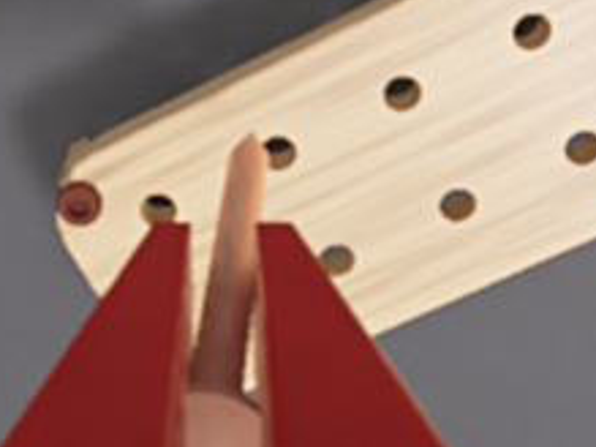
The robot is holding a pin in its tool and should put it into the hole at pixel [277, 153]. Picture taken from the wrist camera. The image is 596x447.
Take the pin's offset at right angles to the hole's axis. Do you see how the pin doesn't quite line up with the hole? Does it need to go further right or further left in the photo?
It needs to go further right.

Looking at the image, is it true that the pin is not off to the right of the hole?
Yes

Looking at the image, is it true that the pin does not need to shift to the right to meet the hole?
No

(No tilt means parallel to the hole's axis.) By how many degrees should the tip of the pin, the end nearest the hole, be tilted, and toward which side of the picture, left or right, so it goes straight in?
5.6° to the left

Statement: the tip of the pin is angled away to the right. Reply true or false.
true

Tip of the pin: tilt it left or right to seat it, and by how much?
Left by 5.6°

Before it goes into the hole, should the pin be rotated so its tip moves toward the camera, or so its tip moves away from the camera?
It should be rotated so its tip moves away from the camera.

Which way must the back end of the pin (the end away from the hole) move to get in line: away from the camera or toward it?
Toward it

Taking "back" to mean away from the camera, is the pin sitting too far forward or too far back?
too far forward

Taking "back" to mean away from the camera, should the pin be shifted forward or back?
back
